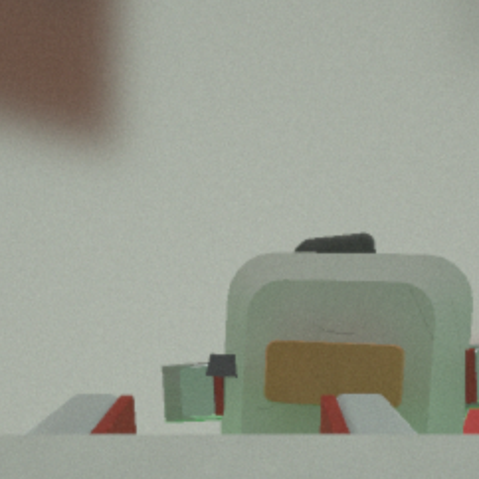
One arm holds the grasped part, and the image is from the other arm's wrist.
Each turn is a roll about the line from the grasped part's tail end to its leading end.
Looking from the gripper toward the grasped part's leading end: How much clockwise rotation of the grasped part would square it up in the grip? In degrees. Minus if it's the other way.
6

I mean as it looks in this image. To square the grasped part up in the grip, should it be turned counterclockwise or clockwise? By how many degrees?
counterclockwise, 6 degrees
